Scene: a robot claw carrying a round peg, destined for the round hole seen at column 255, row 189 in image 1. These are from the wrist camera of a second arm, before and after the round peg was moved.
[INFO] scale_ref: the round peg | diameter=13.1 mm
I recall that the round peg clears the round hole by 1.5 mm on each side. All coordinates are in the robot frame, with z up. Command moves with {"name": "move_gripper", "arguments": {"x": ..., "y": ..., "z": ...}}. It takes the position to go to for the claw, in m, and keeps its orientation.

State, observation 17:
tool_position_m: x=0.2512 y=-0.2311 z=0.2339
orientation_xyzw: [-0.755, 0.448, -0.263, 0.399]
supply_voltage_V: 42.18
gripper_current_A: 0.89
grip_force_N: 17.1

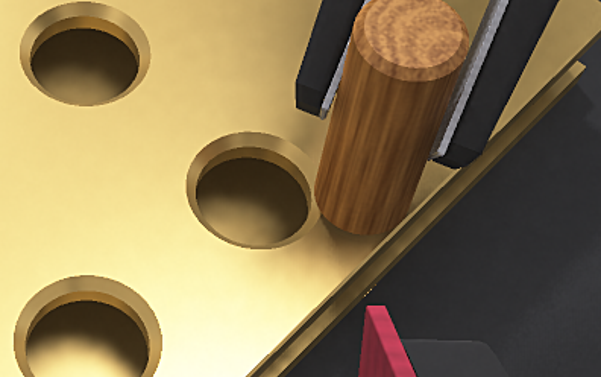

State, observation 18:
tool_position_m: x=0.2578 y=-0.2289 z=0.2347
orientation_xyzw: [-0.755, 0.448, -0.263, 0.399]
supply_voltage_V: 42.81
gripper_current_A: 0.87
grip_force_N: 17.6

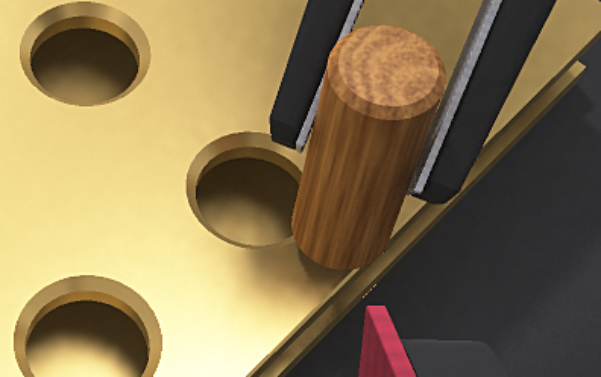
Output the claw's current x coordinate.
0.2578
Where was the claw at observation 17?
x=0.2512 y=-0.2311 z=0.2339
